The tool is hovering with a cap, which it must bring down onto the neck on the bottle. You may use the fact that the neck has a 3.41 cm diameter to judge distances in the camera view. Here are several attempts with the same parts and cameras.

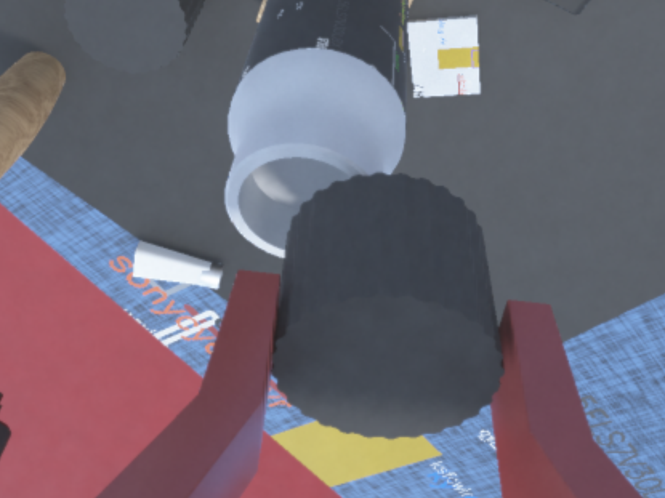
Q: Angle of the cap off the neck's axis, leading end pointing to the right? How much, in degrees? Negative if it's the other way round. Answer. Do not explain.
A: -2.7
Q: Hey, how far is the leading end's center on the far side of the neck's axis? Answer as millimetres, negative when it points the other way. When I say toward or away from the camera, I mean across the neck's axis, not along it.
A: +2
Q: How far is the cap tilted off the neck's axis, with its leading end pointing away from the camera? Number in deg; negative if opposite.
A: -0.4
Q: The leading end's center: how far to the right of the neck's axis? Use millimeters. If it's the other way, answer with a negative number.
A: +18
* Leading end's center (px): (384, 246)
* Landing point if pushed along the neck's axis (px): (385, 223)

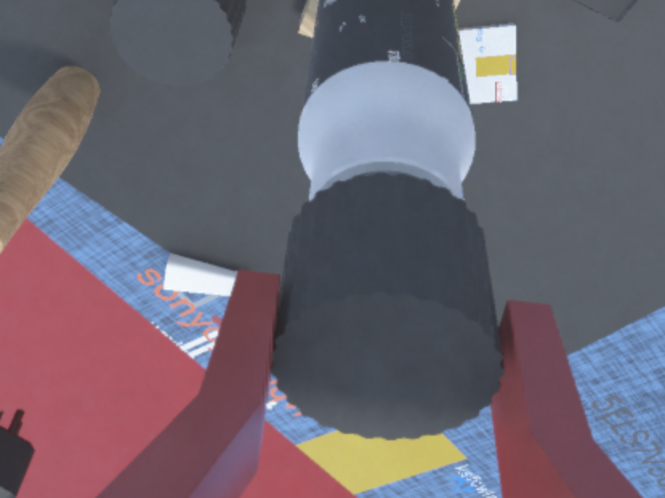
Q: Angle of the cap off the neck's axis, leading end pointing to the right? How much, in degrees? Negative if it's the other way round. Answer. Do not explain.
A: 0.0
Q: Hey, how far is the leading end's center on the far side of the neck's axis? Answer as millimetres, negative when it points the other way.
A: 0
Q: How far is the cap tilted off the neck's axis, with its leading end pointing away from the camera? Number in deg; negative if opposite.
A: 0.0
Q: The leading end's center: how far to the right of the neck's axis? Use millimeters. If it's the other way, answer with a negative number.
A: 0
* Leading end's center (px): (385, 248)
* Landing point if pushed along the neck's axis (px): (385, 220)

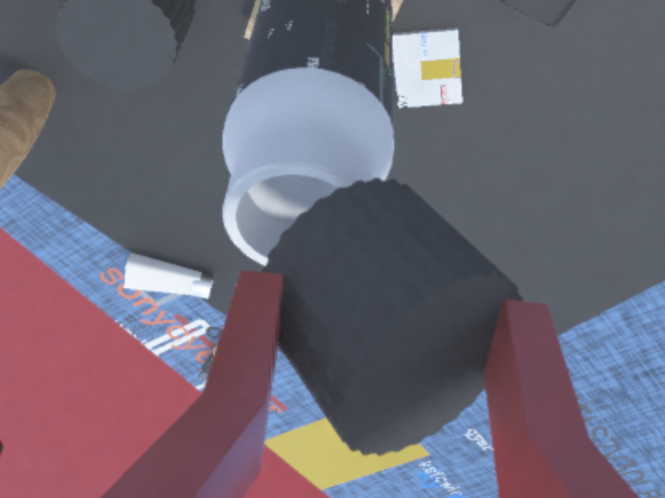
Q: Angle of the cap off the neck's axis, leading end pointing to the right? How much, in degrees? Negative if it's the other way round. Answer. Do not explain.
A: -34.4
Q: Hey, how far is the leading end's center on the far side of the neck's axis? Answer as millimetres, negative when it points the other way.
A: -4
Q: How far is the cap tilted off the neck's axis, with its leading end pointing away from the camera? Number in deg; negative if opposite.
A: +5.0
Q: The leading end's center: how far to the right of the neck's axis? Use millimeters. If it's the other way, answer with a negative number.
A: +11
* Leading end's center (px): (345, 262)
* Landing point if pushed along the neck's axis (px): (348, 213)

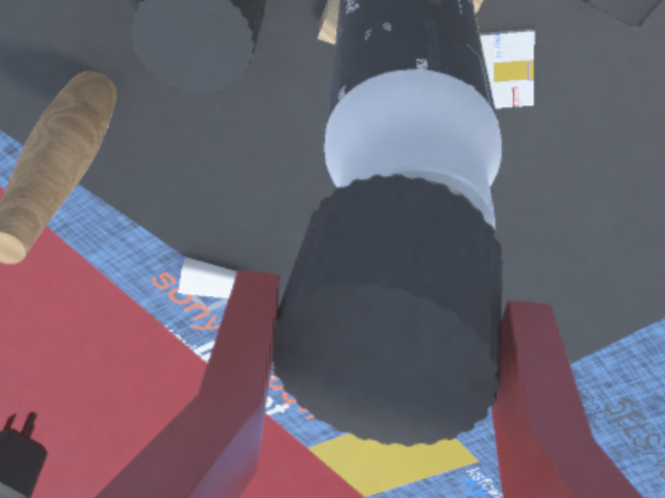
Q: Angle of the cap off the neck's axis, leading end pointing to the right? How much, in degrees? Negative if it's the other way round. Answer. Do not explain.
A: +8.3
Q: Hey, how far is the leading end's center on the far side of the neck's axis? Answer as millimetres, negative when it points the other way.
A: -1
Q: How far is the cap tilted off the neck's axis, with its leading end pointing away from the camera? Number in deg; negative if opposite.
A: +3.6
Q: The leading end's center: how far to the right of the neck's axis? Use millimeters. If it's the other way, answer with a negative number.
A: -3
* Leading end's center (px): (402, 253)
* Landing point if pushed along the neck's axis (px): (401, 224)
